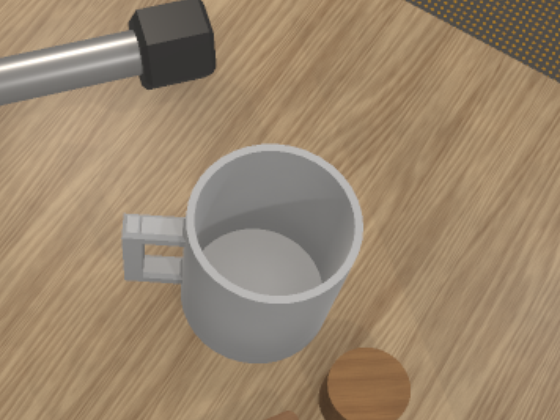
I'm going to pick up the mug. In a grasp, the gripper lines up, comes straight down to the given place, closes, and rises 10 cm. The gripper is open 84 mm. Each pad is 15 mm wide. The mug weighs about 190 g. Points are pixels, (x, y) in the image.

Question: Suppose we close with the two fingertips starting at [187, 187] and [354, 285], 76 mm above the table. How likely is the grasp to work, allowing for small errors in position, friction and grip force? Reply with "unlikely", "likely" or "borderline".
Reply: likely
